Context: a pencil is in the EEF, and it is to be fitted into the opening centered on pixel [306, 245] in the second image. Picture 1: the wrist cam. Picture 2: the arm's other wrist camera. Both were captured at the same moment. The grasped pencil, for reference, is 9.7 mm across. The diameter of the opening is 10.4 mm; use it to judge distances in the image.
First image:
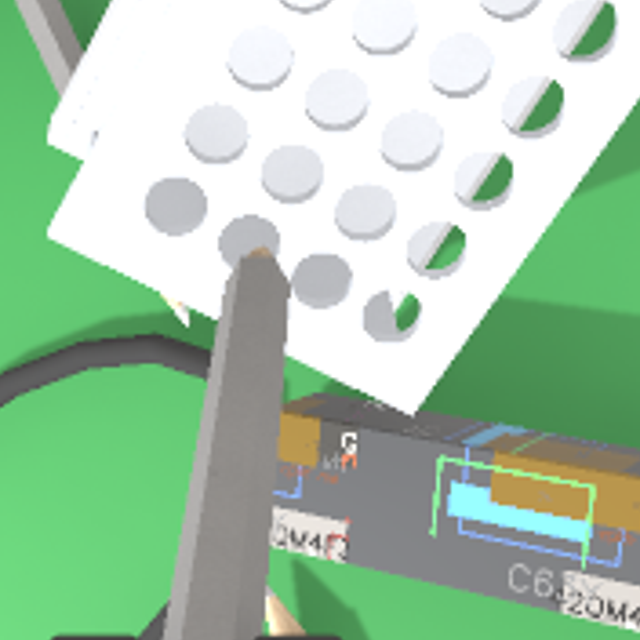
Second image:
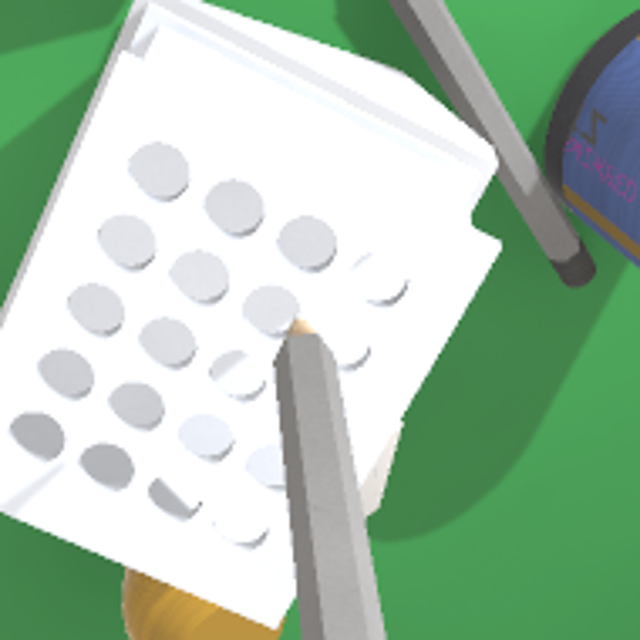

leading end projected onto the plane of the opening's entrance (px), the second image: (300, 282)
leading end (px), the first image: (262, 246)
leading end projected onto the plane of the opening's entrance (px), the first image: (259, 206)
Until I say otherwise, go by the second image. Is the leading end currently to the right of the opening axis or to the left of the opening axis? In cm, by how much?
0.08 cm left
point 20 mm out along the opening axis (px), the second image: (304, 287)
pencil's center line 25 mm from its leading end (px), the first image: (254, 309)
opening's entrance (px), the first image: (249, 244)
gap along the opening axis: 1.56 cm
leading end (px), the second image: (298, 316)
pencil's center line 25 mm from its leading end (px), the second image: (308, 387)
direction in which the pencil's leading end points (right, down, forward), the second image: [-0.07, -0.54, 0.84]
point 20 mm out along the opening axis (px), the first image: (253, 298)
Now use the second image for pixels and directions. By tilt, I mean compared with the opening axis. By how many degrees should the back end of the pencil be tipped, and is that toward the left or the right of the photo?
5°, toward the left.
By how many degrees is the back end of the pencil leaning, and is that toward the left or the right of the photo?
5°, toward the right.
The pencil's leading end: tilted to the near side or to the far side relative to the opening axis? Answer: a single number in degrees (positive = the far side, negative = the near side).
-3
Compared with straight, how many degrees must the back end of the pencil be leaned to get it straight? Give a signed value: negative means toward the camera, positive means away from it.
-3°
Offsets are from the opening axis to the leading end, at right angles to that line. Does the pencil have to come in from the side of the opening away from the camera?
Yes
